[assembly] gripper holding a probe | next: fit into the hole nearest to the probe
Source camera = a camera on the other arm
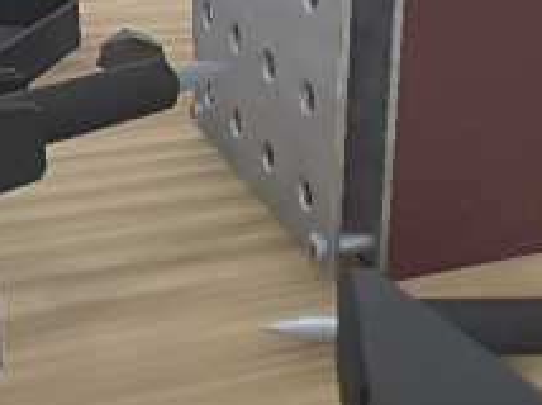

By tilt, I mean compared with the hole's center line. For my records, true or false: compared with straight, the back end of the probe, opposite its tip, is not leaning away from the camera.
True
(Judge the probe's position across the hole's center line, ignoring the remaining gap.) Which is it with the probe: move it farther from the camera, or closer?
Move it farther from the camera, 3 mm.
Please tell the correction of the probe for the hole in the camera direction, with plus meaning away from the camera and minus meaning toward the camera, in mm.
+3 mm
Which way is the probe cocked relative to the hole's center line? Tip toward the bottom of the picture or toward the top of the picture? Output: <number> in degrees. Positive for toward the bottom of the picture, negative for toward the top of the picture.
-7
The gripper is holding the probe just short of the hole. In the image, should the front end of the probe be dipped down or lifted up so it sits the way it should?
down
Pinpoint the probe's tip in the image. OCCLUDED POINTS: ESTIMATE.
(228, 65)
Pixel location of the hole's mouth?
(268, 65)
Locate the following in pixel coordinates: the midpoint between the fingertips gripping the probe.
(35, 121)
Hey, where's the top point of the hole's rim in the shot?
(266, 52)
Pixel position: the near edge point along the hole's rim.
(273, 65)
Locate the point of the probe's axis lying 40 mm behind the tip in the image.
(71, 108)
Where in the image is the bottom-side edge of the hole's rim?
(269, 79)
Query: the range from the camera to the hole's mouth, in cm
23.6 cm
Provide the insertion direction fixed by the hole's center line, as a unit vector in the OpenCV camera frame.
[0.92, -0.14, 0.35]
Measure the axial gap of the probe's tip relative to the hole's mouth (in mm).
11 mm
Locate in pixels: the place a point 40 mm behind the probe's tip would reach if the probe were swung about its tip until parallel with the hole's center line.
(46, 86)
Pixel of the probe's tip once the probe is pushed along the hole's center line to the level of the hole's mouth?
(272, 60)
